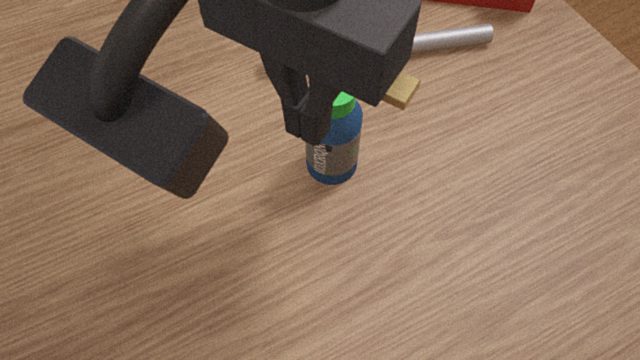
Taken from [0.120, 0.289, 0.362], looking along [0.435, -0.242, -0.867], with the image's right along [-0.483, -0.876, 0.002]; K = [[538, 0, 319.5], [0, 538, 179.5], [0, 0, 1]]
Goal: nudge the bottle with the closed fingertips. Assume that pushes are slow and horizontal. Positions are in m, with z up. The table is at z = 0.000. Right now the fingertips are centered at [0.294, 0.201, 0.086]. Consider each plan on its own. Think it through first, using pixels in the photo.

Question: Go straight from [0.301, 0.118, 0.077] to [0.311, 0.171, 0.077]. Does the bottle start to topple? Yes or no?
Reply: Center of mass: [332, 133]
Path: [411, 82] to [336, 101]
The push is 0.077 m up, and the edge of the base is 0.020 m past the center of mass.
Tipping takes table friction over about 0.3, and most tables have more.
Answer: Yes

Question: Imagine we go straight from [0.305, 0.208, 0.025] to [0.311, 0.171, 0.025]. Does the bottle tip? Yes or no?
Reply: Center of mass: [332, 133]
Path: [293, 170] to [334, 144]
The push is 0.025 m up, and the edge of the base is 0.020 m past the center of mass.
Tipping takes table friction over about 0.8, and most tables have less.
Answer: No
